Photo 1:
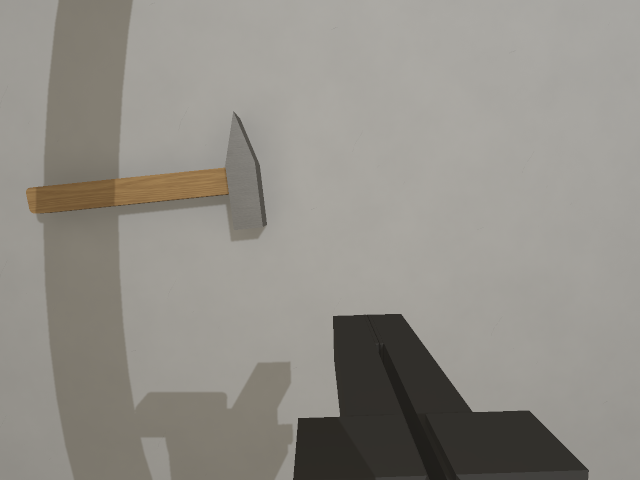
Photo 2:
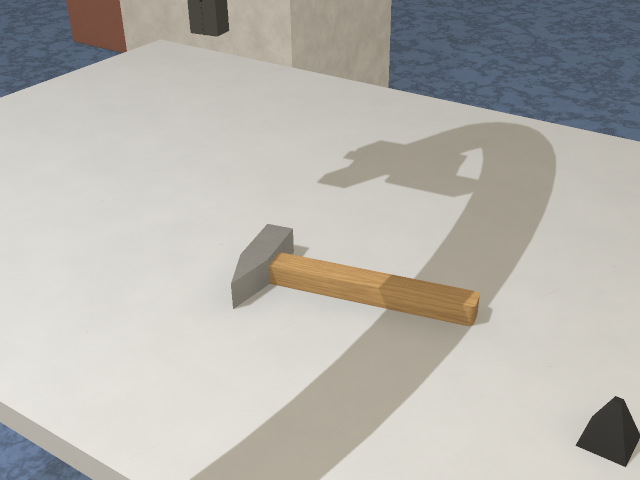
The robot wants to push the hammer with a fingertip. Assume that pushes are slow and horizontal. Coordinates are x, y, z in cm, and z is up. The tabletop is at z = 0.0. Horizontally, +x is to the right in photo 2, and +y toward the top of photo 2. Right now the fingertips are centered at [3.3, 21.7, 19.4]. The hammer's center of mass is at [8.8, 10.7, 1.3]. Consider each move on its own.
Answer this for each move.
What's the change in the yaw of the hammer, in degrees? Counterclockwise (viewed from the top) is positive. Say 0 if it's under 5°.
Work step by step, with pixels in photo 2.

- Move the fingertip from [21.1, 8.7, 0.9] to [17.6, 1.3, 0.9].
Center of mass: [273, 262]
Path: [409, 277] to [374, 328]
Looking along the push, its line passes 11.9 cm left of the center of mass.
Pushing on the left turns it clockwise.
Answer: -34

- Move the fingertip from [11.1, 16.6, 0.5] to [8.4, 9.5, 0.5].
Center of mass: [273, 262]
Path: [300, 237] to [268, 277]
The line of the push goes through the center of mass.
That leaves almost no lever to turn it.
Answer: 0

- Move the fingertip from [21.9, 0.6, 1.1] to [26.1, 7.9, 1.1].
Center of mass: [273, 262]
Path: [429, 331] to [466, 280]
Looking along the push, its line passes 16.4 cm right of the center of mass.
Pushing on the right turns it counterclockwise.
Answer: 21
